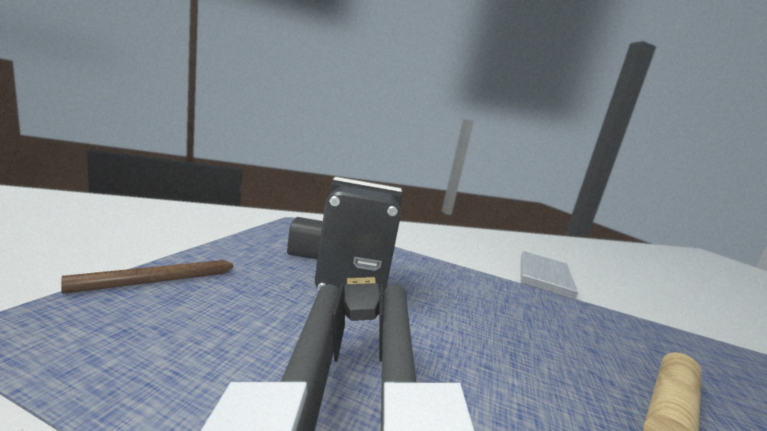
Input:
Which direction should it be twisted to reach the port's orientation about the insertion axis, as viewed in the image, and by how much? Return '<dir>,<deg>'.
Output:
clockwise,10
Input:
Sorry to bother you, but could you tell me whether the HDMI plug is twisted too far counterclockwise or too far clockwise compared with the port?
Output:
Counterclockwise
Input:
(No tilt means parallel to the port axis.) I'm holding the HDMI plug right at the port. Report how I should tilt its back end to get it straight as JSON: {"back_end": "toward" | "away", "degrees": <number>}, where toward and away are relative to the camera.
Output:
{"back_end": "toward", "degrees": 2}
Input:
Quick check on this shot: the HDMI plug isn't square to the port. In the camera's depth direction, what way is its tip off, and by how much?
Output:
Toward the camera, 2°
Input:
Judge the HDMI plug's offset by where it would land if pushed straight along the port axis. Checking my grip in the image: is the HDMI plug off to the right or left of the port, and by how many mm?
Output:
Left, 2.3 mm
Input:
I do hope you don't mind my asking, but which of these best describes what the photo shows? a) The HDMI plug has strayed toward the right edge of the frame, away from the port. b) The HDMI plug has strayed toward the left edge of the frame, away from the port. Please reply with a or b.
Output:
b
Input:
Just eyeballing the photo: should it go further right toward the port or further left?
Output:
It should go further right.
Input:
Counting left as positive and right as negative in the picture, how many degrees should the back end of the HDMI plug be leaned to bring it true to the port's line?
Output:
5°
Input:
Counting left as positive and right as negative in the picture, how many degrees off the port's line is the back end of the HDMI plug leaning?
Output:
-5°
